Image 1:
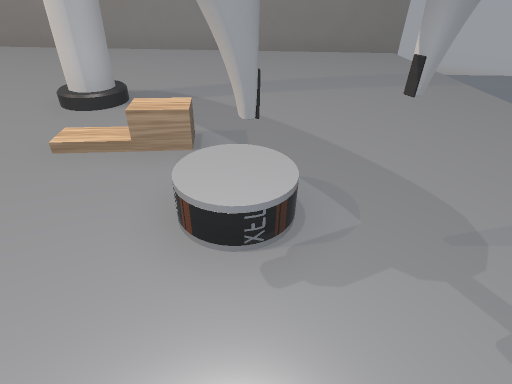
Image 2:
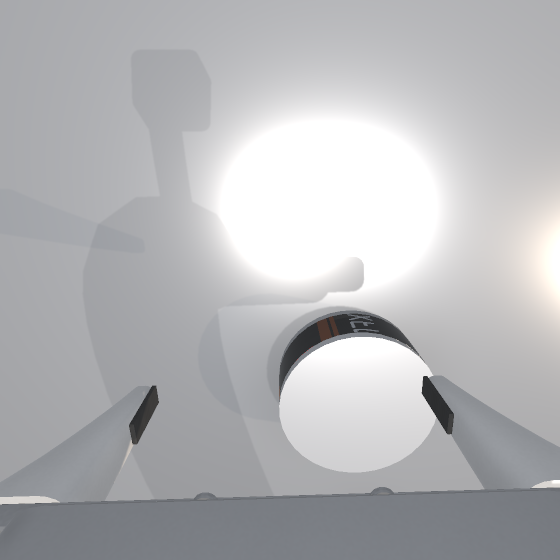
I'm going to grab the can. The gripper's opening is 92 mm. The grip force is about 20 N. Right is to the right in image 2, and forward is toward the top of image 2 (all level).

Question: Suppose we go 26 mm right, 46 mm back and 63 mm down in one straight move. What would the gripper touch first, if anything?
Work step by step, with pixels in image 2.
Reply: Path of the gripper's tip: (289, 389) to (332, 394)
Height above the table: 90 mm to 27 mm
After 73 mm, a finger hits the can at (419, 385).
Answer: The can
